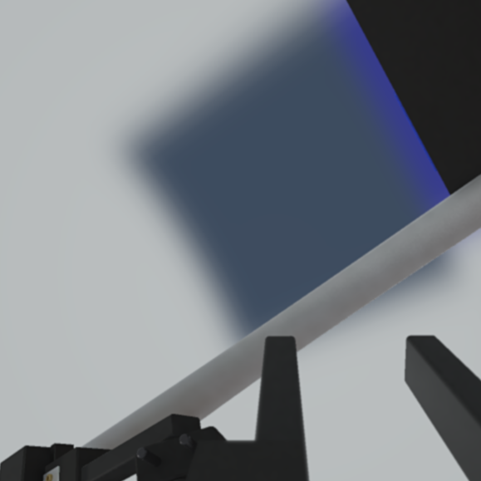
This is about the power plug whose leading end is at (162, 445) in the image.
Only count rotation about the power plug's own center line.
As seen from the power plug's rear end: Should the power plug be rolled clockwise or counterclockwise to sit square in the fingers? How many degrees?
2 deg counterclockwise
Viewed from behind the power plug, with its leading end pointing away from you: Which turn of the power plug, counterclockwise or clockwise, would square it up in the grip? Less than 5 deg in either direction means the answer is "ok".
ok
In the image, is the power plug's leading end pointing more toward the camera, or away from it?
Toward
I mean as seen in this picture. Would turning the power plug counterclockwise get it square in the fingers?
No
